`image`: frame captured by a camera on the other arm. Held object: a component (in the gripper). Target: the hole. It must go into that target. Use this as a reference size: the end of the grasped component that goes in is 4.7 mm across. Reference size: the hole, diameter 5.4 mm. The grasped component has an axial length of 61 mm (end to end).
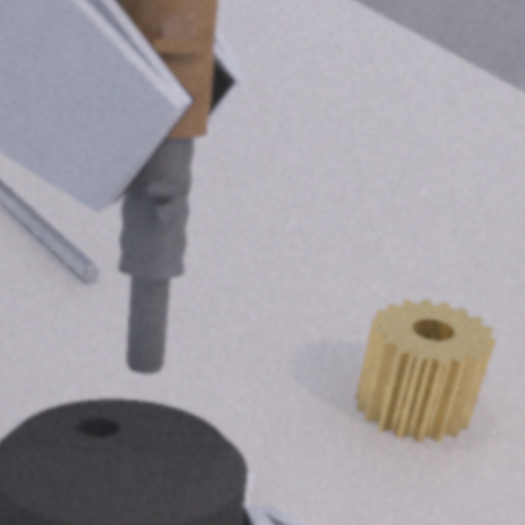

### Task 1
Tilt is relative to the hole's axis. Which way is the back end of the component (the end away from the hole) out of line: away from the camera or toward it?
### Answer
Away from the camera

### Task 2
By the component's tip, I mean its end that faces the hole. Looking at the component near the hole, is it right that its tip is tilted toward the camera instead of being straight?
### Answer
Yes

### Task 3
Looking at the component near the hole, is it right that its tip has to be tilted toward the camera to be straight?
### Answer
No

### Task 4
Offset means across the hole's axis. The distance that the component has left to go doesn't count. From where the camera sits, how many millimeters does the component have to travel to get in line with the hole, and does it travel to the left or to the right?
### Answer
5 mm, to the left

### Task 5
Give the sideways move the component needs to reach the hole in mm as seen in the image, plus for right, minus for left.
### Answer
-5 mm

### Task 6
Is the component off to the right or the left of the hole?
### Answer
It's off to the right.

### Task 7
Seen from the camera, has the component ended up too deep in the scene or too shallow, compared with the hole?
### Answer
Too deep

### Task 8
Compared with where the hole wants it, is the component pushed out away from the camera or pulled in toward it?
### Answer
Pushed out

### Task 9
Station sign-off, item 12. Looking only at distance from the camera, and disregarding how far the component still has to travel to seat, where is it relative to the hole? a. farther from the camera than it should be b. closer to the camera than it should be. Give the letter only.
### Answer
a
